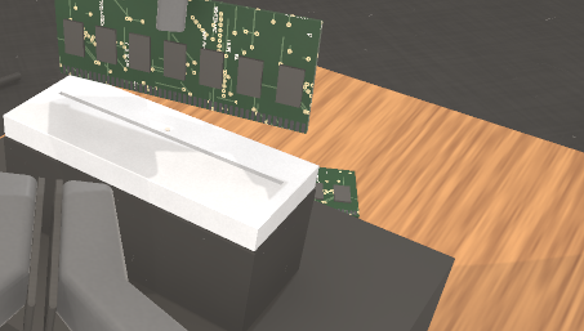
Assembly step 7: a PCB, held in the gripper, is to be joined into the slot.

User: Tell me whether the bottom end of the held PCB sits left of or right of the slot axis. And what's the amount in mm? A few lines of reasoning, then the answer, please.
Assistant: Leading end at (174, 100), slot at (161, 134)
Gap along the axis ≈ 12.8 mm
Pushed straight in, it lands at (172, 129)
Its miss has a component of 10.5 px right
Scale that way ≈ 2.68 px/mm
Offset = 10.5 / 2.68 = 3.9 mm
So: 3.9 mm right
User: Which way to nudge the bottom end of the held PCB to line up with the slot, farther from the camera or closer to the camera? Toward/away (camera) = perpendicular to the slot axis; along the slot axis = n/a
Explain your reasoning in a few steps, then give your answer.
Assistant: Leading end at (174, 100), slot at (161, 134)
Gap along the axis ≈ 12.8 mm
Pushed straight in, it lands at (172, 129)
Its miss has a component of 5.0 px farther from the camera
Scale that way ≈ 1.45 px/mm
Offset = 5.0 / 1.45 = 3.4 mm
So: Closer
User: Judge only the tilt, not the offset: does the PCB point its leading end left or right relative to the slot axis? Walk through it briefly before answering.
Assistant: Leading end at (174, 100)
20 mm back along its center line: (175, 50)
If it were straight, that would be at (178, 50)
The difference has a component of 2.6 px left
At about 2.87 px/mm, that's 2.6 / 2.87 = 0.9 mm
Its upper end leans asin(0.9 / 20) = 3° that way, so its leading end points right
So: Right
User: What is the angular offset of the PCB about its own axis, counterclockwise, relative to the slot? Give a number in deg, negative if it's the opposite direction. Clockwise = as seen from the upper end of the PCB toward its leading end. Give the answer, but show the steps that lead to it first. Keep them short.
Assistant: Across its leading end, its midline runs from (67, 73) to (299, 131)
Matched to the slot, that would run from (75, 67) to (292, 139)
So it's rolled about 7° counterclockwise
So: 7
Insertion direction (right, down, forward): [0.01, 0.79, 0.62]
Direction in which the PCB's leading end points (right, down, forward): [0.05, 0.80, 0.60]
